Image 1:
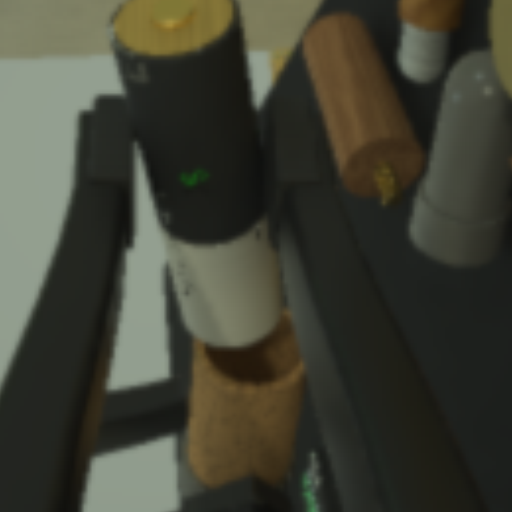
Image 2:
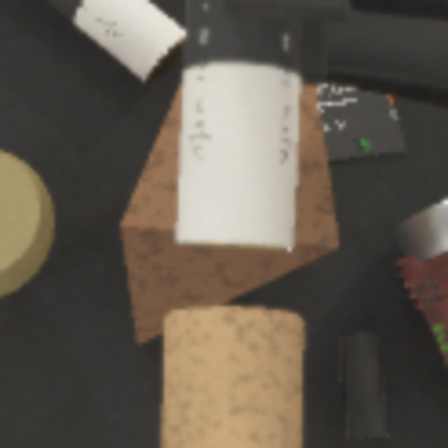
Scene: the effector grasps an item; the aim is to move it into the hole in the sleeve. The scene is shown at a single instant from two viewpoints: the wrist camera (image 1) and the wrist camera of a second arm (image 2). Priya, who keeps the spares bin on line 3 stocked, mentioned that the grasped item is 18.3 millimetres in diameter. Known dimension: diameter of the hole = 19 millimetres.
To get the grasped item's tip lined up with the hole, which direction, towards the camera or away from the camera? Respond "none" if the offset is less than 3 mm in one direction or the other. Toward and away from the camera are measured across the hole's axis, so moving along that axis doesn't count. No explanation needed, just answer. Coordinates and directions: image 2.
Away
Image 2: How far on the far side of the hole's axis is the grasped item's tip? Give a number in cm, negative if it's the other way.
-0.47
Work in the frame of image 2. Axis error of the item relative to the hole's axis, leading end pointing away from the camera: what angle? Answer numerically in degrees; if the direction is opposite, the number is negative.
11
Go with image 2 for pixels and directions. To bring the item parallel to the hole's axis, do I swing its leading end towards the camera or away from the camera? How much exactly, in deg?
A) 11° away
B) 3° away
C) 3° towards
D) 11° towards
D
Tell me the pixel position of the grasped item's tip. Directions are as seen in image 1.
(233, 307)
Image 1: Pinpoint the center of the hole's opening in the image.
(254, 343)
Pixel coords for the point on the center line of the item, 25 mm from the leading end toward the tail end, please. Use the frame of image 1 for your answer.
(214, 214)
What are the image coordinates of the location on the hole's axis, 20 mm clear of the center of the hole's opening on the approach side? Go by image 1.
(263, 274)
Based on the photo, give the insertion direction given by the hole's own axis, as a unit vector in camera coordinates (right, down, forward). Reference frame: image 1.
[-0.01, 0.74, 0.68]
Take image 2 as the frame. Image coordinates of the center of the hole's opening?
(234, 317)
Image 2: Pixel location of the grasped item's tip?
(234, 246)
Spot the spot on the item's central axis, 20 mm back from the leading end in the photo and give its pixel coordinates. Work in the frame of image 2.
(240, 122)
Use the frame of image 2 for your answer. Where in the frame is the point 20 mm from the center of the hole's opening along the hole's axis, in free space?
(235, 198)
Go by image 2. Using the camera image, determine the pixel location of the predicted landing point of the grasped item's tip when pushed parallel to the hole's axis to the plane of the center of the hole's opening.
(233, 312)
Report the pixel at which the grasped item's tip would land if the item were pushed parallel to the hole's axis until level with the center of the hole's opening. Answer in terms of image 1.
(229, 342)
